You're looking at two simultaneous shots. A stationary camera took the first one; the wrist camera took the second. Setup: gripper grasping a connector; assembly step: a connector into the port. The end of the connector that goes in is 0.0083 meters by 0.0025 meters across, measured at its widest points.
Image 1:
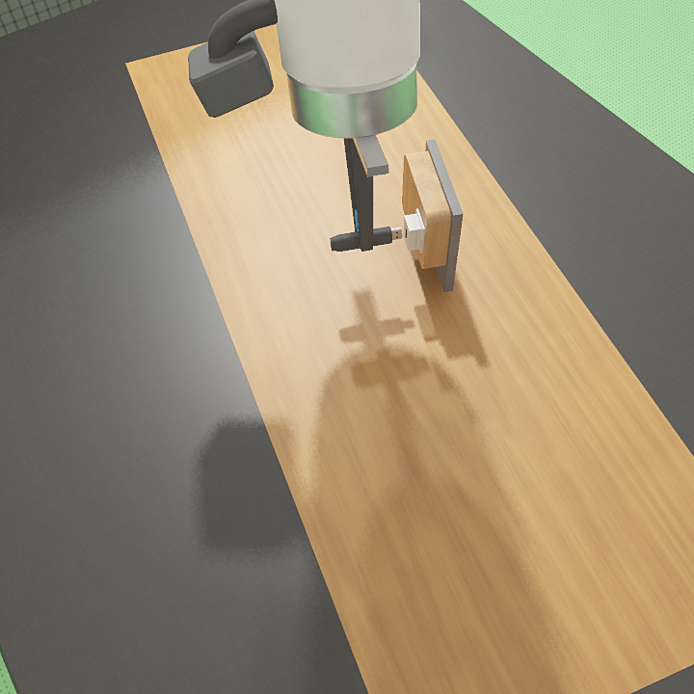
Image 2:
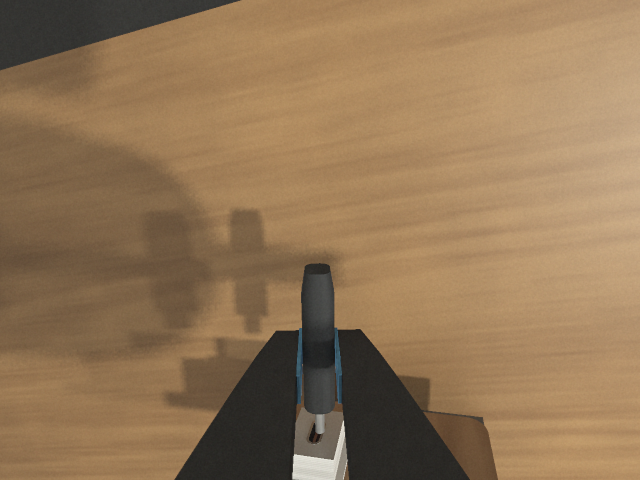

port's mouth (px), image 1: (406, 233)
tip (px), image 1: (401, 232)
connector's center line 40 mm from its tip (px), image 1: (339, 243)
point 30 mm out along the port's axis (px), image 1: (359, 241)
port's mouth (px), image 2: (316, 431)
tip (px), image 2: (319, 424)
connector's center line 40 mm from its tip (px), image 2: (317, 289)
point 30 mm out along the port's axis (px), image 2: (314, 334)
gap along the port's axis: 3 mm
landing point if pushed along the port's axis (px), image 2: (320, 432)
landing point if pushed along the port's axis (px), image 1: (405, 232)

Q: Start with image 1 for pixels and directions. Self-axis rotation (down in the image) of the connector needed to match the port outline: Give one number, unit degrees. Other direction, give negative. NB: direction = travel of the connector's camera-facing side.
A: 12.5

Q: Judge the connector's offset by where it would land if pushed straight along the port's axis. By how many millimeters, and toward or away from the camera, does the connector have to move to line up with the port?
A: 1 mm toward the camera.

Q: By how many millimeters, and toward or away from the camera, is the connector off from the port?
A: 1 mm away from the camera.

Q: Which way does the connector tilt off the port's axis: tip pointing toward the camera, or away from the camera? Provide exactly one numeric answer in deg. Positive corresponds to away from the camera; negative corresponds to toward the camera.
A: 0.0

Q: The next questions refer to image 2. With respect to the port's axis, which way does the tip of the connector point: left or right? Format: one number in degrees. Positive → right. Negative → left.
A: 0.0

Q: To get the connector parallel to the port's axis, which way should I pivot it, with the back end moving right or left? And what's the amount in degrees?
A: 0.0°
